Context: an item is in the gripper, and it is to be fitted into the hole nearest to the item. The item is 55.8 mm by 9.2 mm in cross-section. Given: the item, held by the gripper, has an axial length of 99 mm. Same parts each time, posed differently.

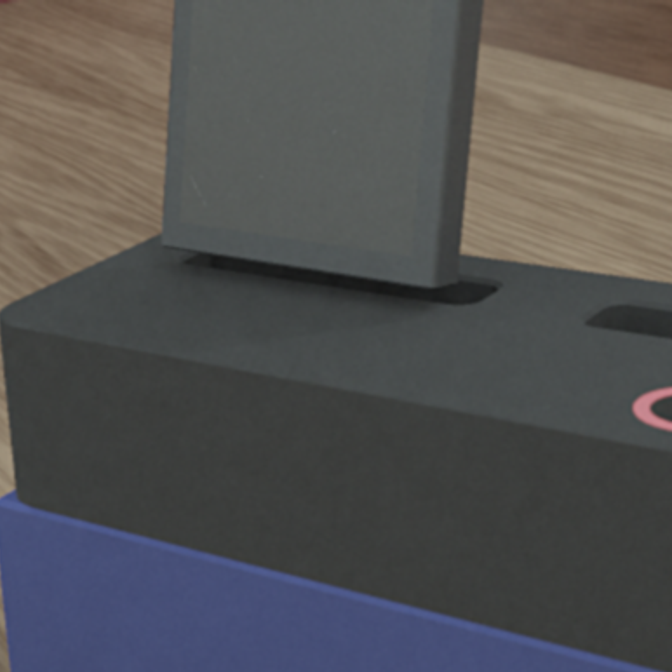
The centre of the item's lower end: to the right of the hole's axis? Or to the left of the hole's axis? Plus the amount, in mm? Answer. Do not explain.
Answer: 5 mm left
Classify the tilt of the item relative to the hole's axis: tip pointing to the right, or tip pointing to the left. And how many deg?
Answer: 6° left
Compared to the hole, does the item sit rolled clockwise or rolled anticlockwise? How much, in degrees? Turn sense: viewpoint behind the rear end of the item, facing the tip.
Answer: 0°
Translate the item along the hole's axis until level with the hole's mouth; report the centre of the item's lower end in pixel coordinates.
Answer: (304, 285)
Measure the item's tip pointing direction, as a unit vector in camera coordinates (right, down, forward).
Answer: [-0.05, 0.97, 0.25]

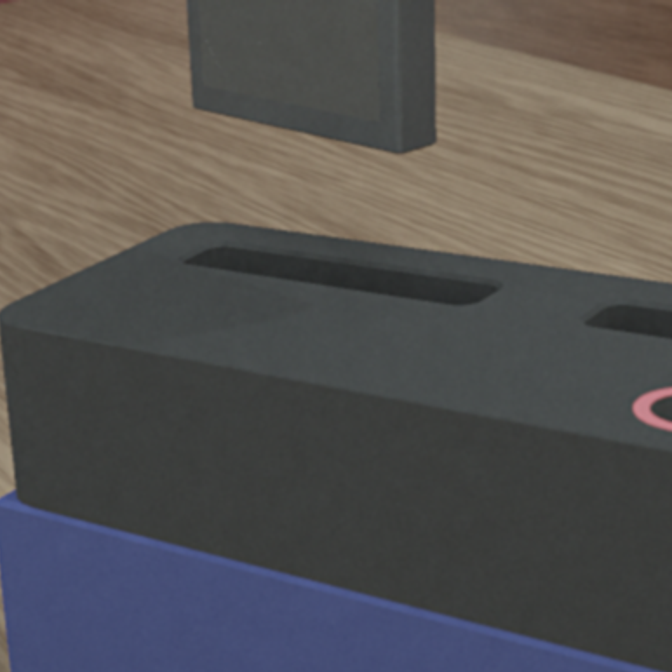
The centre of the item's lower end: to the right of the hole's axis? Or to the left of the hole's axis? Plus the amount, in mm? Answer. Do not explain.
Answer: 4 mm left
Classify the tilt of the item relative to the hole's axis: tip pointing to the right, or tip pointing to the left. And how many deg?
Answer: 0°
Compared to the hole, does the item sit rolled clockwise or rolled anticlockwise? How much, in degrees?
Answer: 16° clockwise
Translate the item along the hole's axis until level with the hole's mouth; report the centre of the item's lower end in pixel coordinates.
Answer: (312, 257)
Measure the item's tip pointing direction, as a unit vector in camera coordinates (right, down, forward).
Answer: [0.08, 0.92, 0.38]

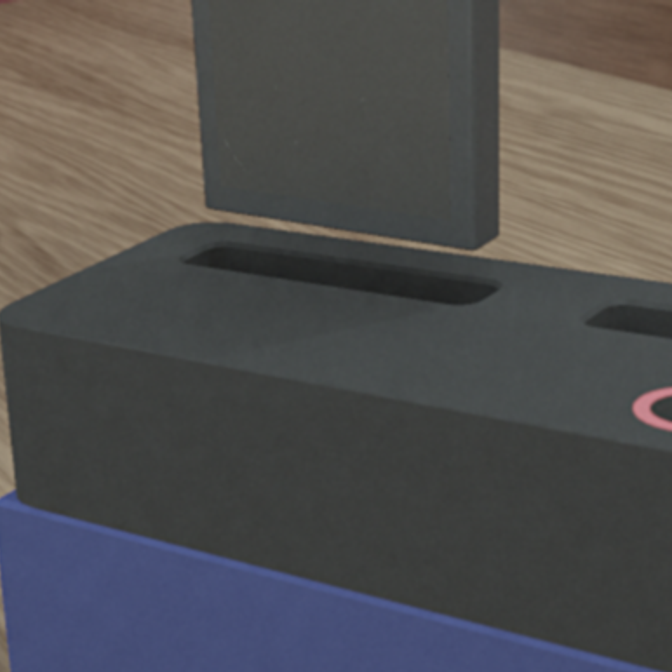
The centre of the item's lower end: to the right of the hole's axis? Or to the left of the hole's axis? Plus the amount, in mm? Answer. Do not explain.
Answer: 2 mm right
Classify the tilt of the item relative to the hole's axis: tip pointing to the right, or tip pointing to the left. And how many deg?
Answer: 0°
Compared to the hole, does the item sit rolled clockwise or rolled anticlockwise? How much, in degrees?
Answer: 1° clockwise
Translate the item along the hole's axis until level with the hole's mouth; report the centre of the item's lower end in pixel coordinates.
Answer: (348, 272)
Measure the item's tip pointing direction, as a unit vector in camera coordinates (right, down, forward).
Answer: [0.09, 0.90, 0.42]

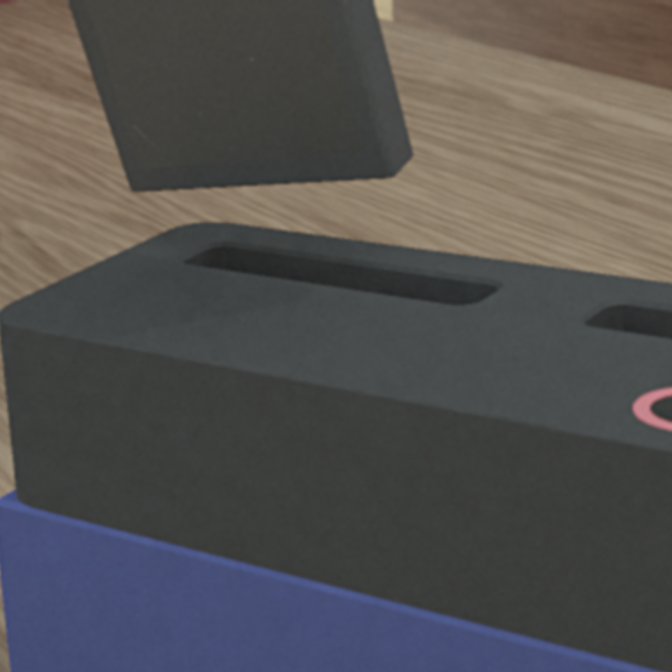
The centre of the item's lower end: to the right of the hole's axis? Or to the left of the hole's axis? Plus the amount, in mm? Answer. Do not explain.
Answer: 11 mm left
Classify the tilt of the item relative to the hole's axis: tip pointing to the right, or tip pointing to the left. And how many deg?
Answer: 13° right
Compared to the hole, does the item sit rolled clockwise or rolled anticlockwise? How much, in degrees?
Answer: 3° anticlockwise
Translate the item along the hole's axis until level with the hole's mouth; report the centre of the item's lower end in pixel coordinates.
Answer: (270, 259)
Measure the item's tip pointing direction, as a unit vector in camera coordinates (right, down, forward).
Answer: [0.31, 0.84, 0.45]

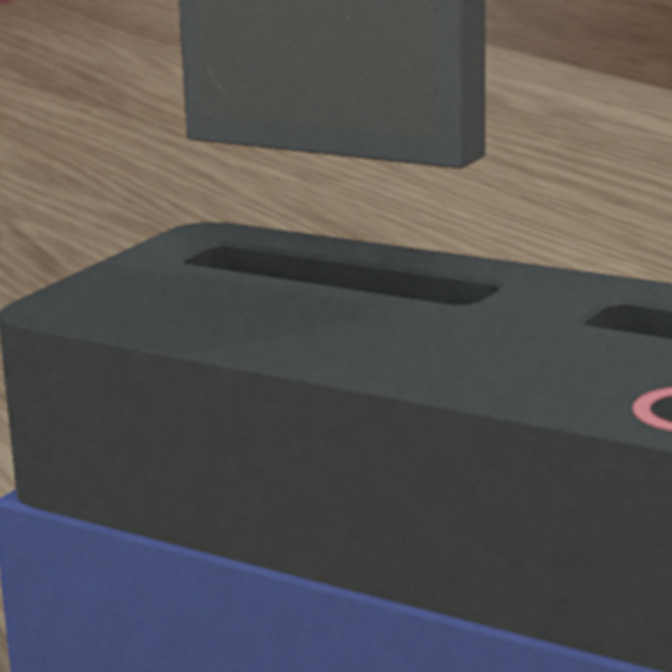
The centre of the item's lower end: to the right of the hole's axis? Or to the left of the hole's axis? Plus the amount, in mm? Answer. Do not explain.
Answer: 0 mm
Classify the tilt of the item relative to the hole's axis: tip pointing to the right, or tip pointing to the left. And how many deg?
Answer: 0°
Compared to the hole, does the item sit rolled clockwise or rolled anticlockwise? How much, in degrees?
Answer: 0°
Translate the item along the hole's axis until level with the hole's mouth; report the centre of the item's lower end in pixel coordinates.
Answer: (334, 271)
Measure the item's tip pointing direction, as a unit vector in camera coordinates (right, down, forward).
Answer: [0.08, 0.92, 0.38]

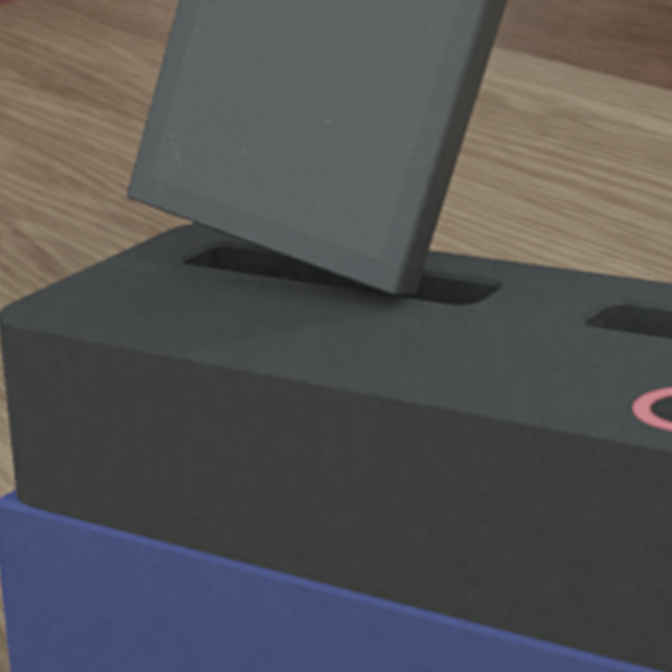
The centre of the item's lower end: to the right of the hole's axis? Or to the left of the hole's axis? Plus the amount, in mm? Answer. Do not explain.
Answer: 12 mm left
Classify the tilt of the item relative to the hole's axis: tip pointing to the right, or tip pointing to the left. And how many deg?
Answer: 19° left
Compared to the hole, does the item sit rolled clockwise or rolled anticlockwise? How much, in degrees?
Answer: 3° anticlockwise
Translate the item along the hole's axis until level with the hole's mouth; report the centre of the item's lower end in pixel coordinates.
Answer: (267, 283)
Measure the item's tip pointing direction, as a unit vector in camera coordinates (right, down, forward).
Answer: [-0.25, 0.93, 0.26]

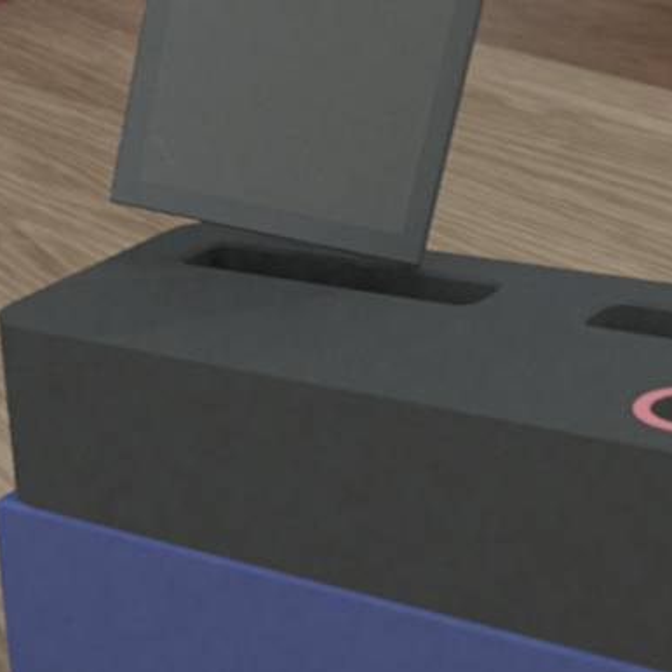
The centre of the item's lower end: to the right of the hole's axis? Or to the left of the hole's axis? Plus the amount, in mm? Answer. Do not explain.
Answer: 12 mm left
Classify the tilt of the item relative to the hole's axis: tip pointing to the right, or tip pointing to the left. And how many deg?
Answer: 14° left
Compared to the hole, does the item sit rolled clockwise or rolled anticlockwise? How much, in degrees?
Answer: 28° anticlockwise
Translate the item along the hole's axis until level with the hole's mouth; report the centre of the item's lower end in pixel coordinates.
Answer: (267, 275)
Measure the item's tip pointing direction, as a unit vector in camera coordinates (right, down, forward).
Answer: [-0.18, 0.94, 0.30]

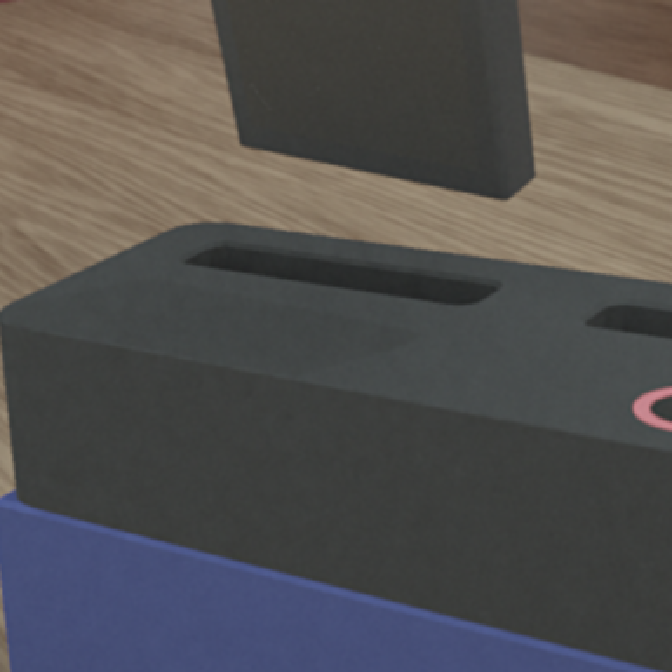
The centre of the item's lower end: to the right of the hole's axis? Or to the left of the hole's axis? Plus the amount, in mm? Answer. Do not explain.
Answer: 8 mm right
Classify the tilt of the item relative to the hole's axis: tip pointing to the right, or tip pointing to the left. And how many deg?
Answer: 7° right
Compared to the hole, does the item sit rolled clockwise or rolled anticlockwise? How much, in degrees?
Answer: 7° clockwise
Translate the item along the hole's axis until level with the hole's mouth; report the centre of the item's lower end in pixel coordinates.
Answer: (383, 288)
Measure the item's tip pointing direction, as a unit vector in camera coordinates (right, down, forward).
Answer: [0.22, 0.80, 0.56]
